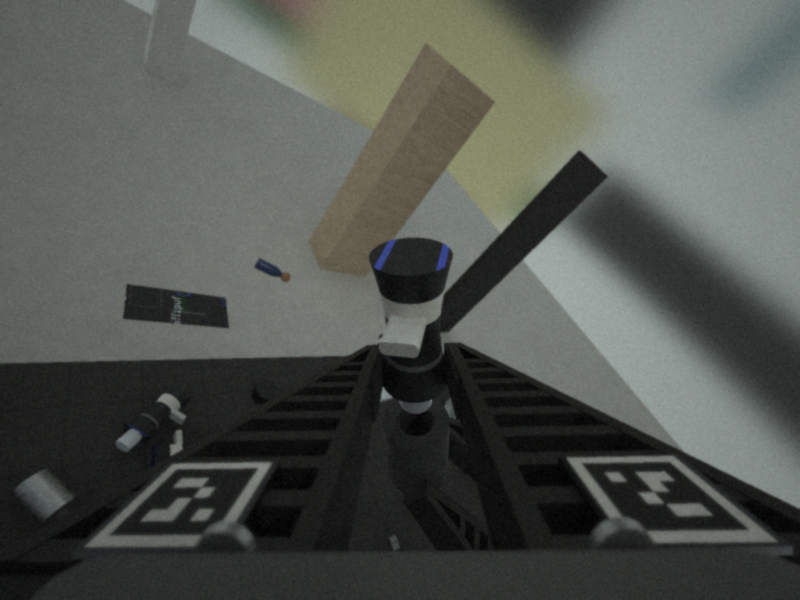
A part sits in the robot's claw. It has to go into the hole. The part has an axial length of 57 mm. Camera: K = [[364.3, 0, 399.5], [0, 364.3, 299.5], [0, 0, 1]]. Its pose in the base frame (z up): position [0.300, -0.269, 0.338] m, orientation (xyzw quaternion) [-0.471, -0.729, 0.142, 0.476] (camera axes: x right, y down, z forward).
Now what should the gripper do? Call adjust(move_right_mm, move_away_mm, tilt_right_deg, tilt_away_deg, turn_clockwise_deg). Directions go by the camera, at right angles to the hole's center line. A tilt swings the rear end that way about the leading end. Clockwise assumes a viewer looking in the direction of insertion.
adjust(0.0, -0.1, 0, 0, 0)
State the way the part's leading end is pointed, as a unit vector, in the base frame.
[0.00, 0.60, -0.80]
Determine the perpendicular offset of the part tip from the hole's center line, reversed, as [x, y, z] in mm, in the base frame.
[0.1, 0.0, 0.0]
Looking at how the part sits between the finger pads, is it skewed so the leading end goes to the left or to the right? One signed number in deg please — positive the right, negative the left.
0
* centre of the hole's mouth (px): (416, 419)
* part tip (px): (415, 401)
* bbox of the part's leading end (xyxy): [400, 389, 431, 413]
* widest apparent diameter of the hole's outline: 36 px
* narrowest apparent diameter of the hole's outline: 29 px
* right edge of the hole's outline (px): (434, 419)
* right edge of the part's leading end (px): (431, 400)
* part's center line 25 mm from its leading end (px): (413, 346)
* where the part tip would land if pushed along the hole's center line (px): (416, 419)
